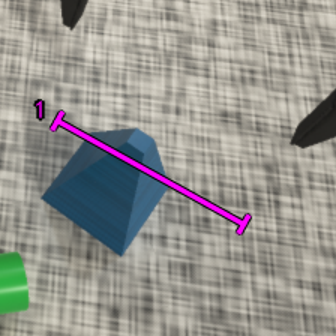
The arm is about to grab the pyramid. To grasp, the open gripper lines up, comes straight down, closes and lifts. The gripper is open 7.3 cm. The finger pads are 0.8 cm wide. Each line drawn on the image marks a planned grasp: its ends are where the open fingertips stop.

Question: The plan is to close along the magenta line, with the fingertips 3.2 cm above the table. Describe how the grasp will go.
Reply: It's held firmly, and lifts cleanly.
